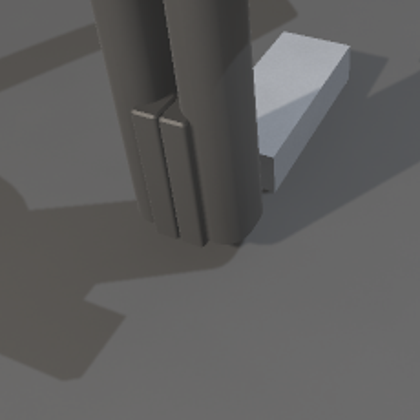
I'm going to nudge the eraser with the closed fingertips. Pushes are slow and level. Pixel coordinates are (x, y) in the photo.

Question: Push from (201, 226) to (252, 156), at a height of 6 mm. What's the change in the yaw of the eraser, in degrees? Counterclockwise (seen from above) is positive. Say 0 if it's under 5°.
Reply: 0
